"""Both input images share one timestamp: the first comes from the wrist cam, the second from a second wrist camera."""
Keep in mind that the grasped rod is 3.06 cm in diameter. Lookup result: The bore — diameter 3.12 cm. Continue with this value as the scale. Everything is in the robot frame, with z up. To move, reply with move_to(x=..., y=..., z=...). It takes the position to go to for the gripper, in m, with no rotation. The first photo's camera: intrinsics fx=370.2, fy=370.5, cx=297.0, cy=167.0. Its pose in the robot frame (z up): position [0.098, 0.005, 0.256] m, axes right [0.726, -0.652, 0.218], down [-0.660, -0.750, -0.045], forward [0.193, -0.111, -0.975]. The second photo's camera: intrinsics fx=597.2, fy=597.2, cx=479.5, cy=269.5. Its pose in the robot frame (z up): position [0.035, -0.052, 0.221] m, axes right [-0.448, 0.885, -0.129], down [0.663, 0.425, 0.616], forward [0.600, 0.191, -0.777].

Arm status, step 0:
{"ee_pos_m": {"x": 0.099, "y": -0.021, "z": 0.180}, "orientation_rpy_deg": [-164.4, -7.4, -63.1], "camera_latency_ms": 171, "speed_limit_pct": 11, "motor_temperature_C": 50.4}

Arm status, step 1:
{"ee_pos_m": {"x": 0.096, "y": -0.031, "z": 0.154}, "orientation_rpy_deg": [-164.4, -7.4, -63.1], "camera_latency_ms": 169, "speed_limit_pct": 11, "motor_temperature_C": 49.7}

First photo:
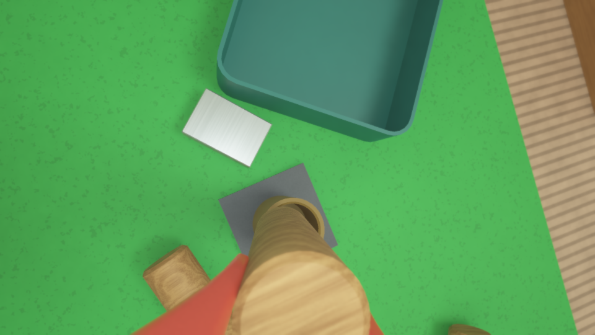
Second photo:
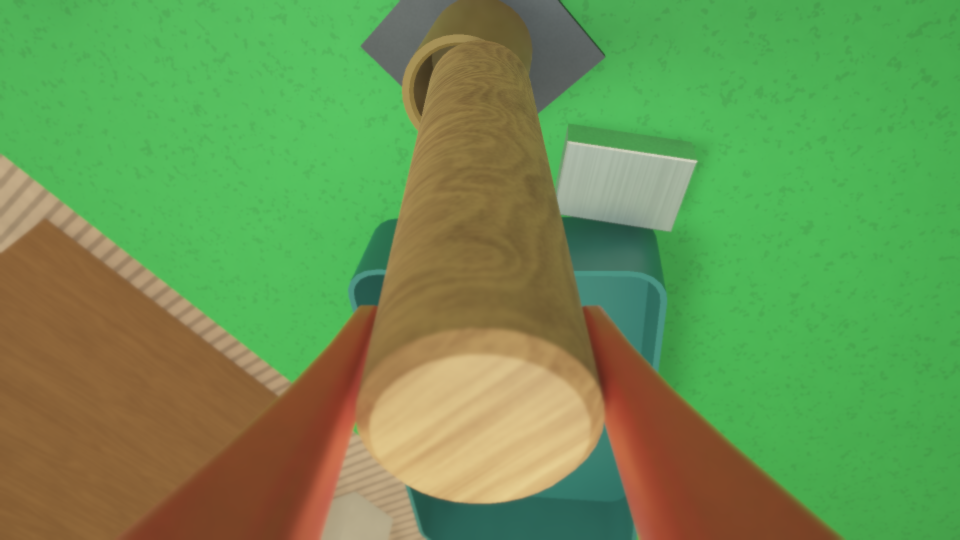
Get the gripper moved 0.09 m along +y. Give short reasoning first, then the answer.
Now at {"x": 0.096, "y": -0.031, "z": 0.154}
Move by {"x": 0.000, "y": 0.090, "z": 0.000}
x: 0.096 + 0.000 = 0.096
y: -0.031 + 0.090 = 0.059
z: 0.154 + 0.000 = 0.154
Answer: move_to(x=0.096, y=0.059, z=0.154)
